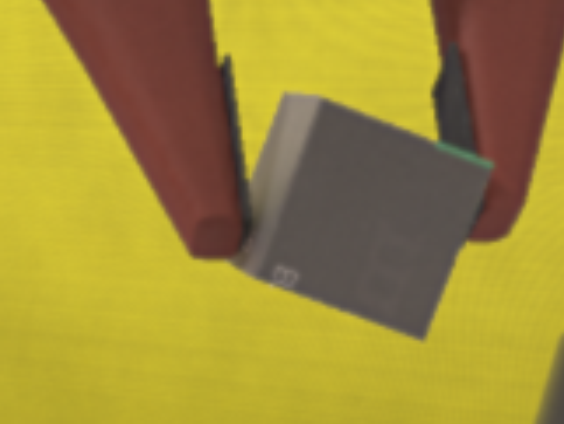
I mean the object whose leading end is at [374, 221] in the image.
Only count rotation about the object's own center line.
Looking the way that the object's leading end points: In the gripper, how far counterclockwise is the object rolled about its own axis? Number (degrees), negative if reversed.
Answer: +24
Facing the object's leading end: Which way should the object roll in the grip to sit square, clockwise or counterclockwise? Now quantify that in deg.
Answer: Counterclockwise, 24°
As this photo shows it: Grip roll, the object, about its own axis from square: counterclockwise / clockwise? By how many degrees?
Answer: Clockwise, 24°
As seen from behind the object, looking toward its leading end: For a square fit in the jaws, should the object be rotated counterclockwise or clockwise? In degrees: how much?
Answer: Clockwise, 24°
